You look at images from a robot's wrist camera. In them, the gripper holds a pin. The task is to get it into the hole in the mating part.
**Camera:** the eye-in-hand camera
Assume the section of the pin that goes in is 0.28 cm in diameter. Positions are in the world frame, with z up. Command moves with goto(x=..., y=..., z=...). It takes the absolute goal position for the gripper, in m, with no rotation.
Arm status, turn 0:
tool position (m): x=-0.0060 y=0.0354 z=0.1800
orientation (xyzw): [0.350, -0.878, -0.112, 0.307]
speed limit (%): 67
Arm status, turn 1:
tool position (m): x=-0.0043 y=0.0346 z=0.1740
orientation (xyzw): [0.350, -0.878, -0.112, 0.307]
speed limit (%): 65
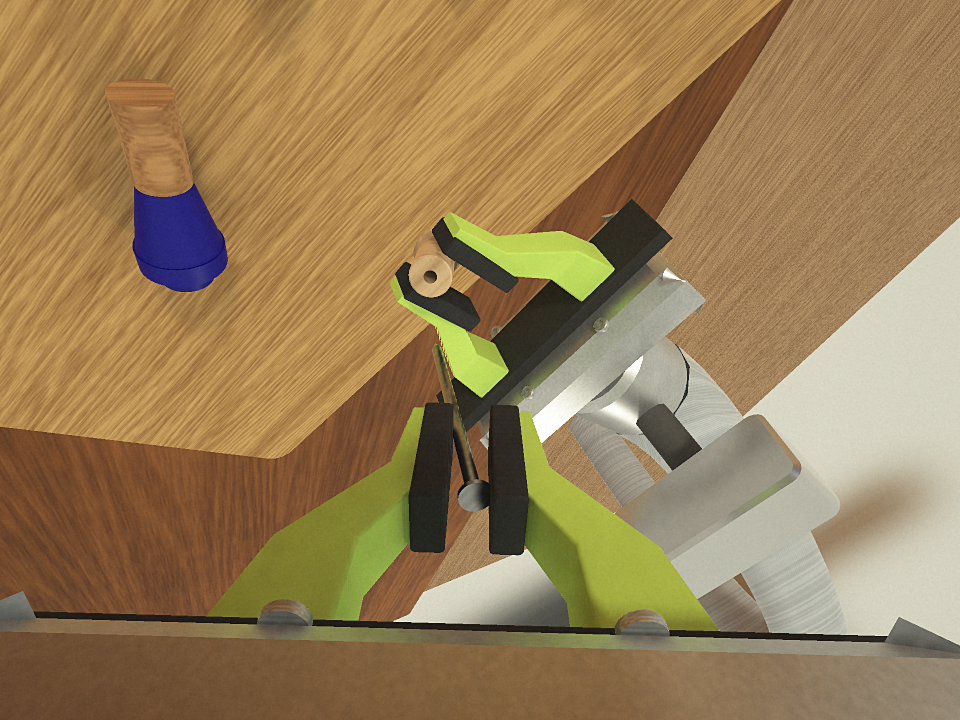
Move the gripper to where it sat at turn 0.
goto(x=-0.0060, y=0.0354, z=0.1800)
